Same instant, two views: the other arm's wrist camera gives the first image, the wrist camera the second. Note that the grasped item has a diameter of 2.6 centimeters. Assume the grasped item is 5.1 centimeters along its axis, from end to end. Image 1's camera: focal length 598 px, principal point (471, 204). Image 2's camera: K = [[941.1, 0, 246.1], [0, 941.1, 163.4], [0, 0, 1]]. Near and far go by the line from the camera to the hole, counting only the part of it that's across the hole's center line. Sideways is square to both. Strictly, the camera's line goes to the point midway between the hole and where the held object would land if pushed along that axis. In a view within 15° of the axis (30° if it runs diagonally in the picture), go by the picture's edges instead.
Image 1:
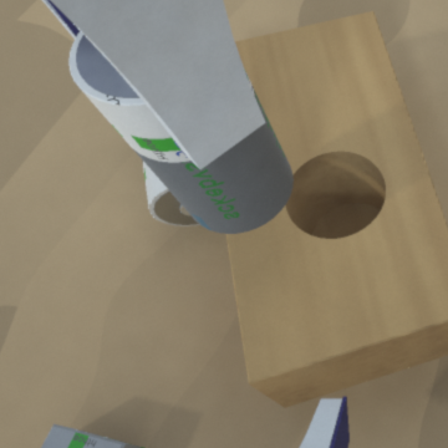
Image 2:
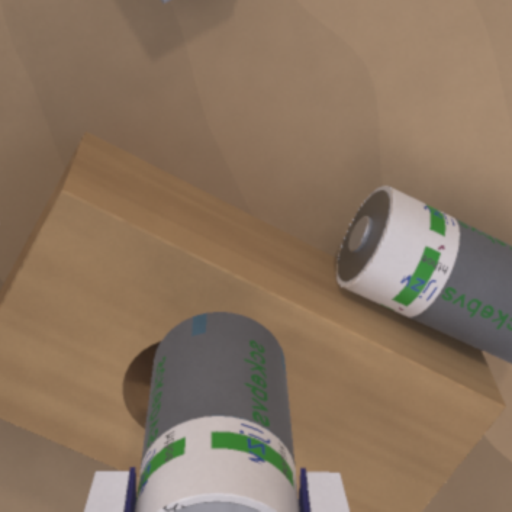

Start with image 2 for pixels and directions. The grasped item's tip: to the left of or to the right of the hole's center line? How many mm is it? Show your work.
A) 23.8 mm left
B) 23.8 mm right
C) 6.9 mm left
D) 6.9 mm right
Tip at (219, 367), hole at (185, 390)
Gap along the axis ≈ 19.3 mm
Pushed straight in, it lands at (220, 315)
Its miss has a component of 31.3 px to the right
Scale that way ≈ 4.55 px/mm
Offset = 31.3 / 4.55 = 6.9 mm
So: D

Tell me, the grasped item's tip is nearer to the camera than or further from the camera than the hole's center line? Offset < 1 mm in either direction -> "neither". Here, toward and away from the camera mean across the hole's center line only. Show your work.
Image 2: tip at (219, 367), hole at (185, 390)
Image 1: tip at (240, 187), hole at (335, 193)
Let g be the gap along the axis, d the offset away from image 2's camera, and s the offset to the right in image 2
s ≈ 6.9 mm
In image 2 it looks -4.8 mm out along the axis: 0.59 g + 0.81 d - 0.02 s = -4.8
In image 1 it looks -21.0 mm across the axis (right is positive): 0.93 d - 0.36 s = -21.0
Solving: g = 19.4 mm, d = -19.9 mm
So: Nearer

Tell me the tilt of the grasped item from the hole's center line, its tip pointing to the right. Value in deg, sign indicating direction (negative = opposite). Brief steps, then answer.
Tip at (219, 367)
30 mm back along its center line: (218, 471)
If it were straight, that would be at (218, 471)
The difference has a component of 0.0 px to the left
At about 5.96 px/mm, that's 0.0 / 5.96 = 0.0 mm
Its rear end leans asin(0.0 / 30) = 0° that way
So: 0

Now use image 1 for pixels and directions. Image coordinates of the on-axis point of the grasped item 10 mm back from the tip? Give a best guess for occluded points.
(226, 165)

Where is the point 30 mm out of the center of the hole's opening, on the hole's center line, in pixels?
(312, 132)

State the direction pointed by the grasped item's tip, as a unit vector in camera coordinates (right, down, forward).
[-0.02, 0.47, 0.88]

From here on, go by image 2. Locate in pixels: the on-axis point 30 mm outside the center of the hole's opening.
(179, 484)

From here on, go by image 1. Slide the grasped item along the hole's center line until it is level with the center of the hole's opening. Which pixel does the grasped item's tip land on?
(263, 221)
